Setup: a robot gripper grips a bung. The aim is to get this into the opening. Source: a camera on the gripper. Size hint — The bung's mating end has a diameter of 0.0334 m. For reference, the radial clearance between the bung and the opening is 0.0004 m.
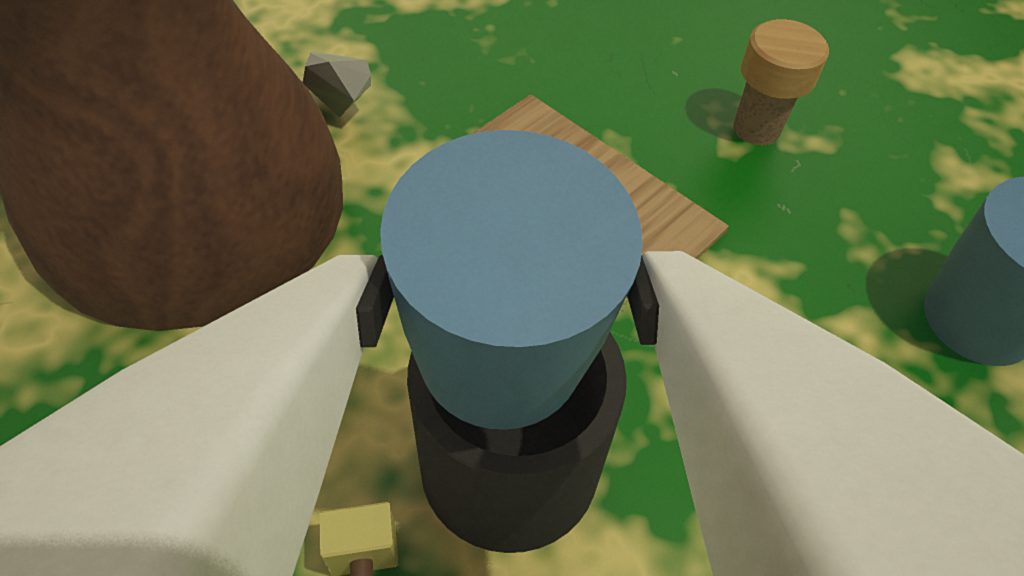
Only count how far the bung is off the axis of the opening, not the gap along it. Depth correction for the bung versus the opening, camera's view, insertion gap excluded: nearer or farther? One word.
farther
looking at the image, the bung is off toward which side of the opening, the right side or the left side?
the left side
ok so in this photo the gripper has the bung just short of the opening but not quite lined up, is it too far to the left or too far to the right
too far to the left
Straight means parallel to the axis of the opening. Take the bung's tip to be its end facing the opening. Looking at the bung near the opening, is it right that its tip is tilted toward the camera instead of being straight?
No
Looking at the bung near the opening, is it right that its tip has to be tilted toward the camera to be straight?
Yes
